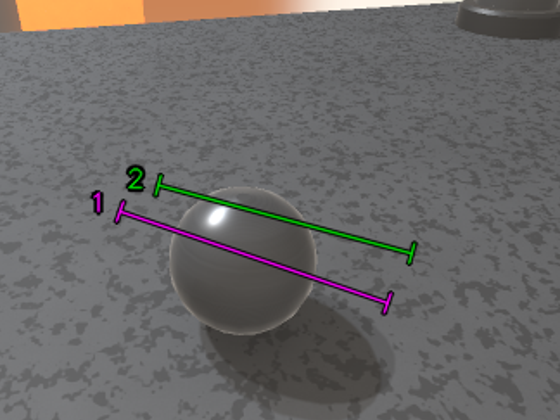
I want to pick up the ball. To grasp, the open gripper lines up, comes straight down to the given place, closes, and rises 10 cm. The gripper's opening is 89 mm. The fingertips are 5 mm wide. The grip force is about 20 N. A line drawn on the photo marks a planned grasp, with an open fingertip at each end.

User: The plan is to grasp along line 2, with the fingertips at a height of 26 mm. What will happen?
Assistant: A finger catches its edge, and pushes it aside.
